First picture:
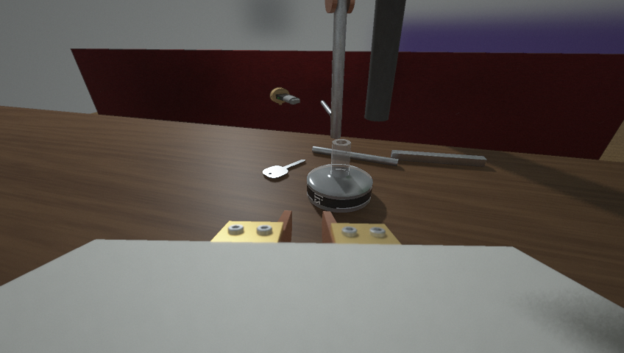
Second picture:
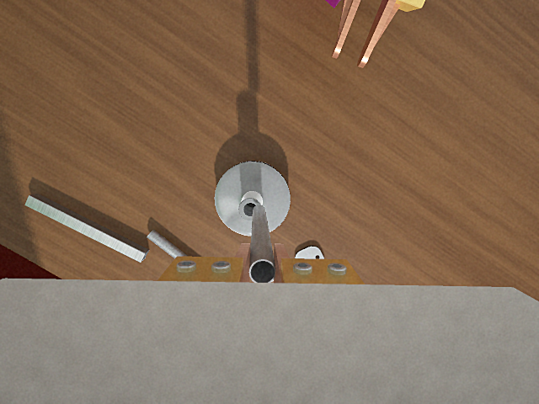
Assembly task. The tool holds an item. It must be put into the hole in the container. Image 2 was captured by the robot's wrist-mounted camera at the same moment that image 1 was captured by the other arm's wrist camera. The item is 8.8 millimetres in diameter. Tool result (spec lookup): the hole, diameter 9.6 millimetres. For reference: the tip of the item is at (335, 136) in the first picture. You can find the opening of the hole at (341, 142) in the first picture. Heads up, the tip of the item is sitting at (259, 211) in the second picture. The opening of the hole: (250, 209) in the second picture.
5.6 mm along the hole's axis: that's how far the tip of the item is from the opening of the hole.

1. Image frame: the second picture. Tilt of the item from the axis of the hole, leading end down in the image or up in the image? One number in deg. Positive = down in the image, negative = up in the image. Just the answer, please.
2
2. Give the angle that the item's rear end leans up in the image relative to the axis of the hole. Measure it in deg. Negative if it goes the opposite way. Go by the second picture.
2
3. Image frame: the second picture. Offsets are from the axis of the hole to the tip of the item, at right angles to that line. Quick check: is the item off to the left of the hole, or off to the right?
It's off to the right.
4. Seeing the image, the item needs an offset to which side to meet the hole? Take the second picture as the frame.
The left
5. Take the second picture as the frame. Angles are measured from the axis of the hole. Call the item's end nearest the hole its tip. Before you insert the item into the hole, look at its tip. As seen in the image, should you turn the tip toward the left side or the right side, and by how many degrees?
The right side, 2 degrees
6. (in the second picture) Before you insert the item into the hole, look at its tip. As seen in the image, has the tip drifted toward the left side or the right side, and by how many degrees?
The left side, 2 degrees
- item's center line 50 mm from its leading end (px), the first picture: (337, 74)
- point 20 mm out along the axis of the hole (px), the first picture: (343, 119)
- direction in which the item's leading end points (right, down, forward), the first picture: [0.01, 0.85, 0.53]
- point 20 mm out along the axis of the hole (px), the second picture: (248, 216)
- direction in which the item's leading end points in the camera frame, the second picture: [-0.04, -0.15, 0.99]
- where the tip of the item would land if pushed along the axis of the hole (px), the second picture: (259, 209)
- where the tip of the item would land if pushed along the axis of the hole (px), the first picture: (335, 143)
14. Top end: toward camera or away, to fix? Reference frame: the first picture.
away
